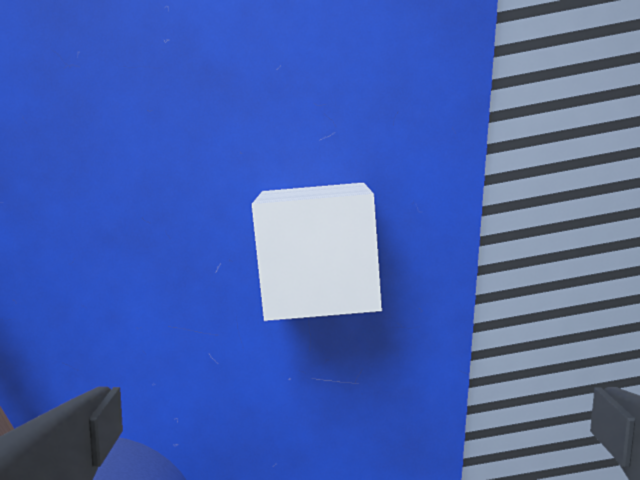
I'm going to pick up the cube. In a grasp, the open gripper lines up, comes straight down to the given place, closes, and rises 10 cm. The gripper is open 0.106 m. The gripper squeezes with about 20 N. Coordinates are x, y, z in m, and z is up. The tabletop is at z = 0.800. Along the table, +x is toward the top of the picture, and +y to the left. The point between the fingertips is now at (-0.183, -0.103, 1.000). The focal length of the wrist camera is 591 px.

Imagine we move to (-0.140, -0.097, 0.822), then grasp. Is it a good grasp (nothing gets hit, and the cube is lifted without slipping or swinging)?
No.

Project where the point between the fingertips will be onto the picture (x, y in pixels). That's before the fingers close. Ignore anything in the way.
(321, 166)

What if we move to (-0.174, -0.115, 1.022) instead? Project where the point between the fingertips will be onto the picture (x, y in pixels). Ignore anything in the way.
(428, 418)

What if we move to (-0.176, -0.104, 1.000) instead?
(358, 379)
